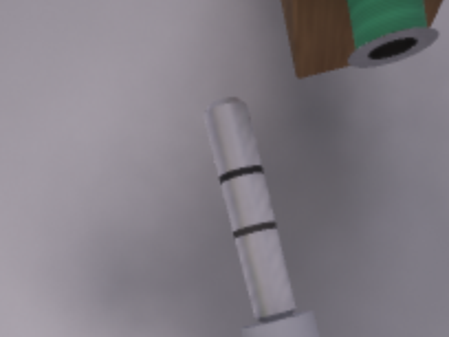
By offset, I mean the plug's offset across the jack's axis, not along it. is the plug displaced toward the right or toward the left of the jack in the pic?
toward the left
